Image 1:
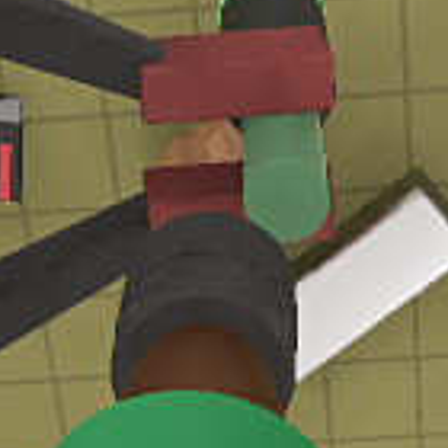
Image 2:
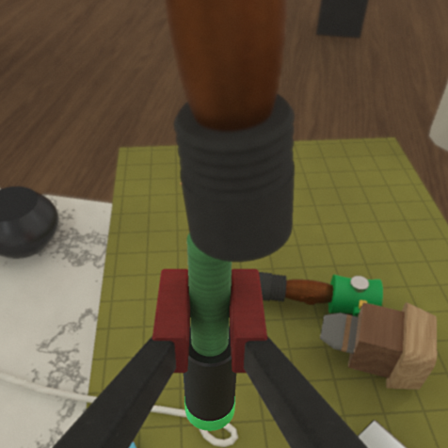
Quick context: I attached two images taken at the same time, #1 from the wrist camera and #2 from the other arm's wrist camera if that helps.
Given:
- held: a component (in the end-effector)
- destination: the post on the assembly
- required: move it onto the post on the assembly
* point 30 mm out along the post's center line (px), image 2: (209, 108)
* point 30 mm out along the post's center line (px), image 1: (297, 323)
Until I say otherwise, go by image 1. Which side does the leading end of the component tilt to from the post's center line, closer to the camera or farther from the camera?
farther
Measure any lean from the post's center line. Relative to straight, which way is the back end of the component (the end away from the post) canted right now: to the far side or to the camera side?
Camera side
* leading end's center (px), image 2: (240, 227)
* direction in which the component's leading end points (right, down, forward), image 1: [0.03, -0.46, 0.89]
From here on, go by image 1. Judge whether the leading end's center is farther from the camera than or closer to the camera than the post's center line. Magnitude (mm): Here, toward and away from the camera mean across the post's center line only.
5.8 mm farther
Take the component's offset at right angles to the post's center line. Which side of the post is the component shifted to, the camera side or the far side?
The far side, 5.8 mm.
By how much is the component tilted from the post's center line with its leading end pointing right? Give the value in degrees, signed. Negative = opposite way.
1
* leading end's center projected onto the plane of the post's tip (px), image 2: (238, 267)
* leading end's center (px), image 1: (210, 292)
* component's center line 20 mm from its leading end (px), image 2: (234, 131)
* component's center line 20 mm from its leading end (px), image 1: (203, 364)
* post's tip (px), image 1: (287, 202)
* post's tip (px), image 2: (209, 238)
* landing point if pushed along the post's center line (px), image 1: (211, 250)
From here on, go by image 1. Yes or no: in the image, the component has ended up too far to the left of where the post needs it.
Yes
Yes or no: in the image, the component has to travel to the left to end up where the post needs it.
No
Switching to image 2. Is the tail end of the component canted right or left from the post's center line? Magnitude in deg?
5 degrees left
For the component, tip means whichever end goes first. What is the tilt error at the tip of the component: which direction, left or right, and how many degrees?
Right, 5°
